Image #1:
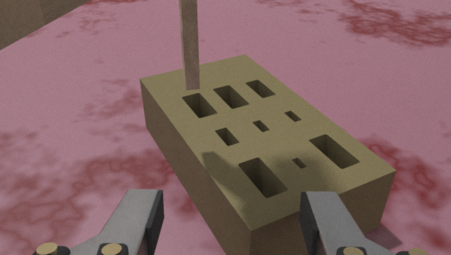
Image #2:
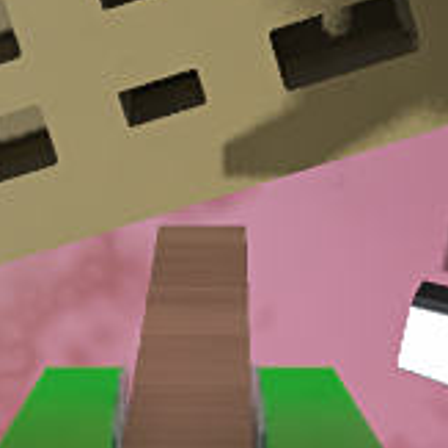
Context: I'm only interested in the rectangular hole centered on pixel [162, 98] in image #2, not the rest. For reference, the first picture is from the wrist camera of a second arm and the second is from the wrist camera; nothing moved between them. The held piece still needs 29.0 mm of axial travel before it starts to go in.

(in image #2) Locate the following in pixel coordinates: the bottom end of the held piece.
[202, 242]
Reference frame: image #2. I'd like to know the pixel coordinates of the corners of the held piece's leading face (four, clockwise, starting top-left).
[158, 224], [246, 224], [245, 261], [158, 260]
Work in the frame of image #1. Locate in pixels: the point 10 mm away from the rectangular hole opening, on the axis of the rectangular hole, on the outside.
[226, 115]
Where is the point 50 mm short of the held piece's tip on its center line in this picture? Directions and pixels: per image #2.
[194, 364]
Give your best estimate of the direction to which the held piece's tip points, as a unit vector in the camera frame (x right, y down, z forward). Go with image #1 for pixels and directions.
[0.00, 0.83, 0.55]
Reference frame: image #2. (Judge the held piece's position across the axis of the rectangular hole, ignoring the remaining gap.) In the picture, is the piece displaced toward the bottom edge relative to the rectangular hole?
Yes
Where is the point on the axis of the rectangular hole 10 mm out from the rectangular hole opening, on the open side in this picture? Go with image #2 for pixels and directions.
[161, 111]
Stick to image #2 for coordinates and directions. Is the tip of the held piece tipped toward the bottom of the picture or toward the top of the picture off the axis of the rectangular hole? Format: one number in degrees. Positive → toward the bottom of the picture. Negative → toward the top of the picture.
1
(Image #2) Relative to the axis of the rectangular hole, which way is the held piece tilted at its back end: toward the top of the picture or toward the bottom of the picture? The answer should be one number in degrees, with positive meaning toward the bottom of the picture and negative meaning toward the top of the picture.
-1
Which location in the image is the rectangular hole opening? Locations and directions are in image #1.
[226, 136]
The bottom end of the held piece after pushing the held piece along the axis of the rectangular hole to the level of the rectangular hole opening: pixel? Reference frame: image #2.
[200, 191]
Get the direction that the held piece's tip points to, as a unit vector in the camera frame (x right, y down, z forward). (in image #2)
[0.02, -0.26, 0.96]
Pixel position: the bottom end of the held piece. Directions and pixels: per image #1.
[191, 82]
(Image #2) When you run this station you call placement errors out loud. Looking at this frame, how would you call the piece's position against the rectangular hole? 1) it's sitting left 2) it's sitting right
2
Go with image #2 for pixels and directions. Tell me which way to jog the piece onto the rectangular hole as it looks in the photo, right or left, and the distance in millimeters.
Left, 5.4 millimeters
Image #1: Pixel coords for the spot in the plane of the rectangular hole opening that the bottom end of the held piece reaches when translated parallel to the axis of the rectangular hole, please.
[194, 148]
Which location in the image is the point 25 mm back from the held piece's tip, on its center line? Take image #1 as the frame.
[188, 11]
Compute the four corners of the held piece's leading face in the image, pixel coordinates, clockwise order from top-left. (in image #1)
[183, 75], [196, 74], [200, 89], [186, 90]
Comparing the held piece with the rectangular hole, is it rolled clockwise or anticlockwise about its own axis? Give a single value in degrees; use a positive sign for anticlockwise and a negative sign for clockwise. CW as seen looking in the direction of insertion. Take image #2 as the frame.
-18
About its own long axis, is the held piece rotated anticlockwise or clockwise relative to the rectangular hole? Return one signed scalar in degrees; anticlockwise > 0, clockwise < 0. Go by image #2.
-18
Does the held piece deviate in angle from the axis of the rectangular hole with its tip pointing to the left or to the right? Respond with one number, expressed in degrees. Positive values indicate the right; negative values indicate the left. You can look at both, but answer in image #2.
2
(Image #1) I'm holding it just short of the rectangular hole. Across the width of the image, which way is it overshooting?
To the left.
